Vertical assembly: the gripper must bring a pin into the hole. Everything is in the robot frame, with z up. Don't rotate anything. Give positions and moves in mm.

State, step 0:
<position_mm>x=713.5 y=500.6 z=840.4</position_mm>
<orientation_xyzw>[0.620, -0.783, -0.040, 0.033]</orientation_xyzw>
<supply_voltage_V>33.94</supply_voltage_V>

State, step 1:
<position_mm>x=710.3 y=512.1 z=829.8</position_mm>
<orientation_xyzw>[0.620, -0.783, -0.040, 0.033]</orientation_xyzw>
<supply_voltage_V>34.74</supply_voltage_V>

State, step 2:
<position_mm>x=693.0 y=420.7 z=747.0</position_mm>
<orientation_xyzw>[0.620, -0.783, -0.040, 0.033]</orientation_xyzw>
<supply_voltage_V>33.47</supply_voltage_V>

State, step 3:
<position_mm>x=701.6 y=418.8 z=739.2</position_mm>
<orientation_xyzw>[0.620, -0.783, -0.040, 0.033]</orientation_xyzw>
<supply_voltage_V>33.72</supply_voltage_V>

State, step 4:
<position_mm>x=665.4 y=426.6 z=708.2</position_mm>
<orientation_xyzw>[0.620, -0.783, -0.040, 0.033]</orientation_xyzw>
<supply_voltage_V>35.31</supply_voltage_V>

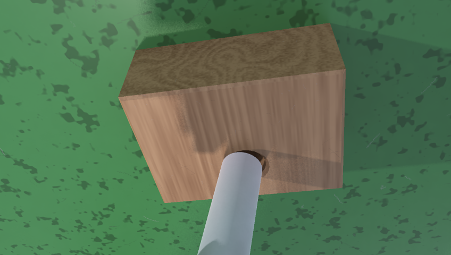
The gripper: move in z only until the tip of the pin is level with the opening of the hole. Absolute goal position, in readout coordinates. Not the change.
x=665.4 y=426.6 z=705.5
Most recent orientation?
[0.620, -0.783, -0.040, 0.033]
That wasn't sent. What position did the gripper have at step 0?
x=713.5 y=500.6 z=840.4
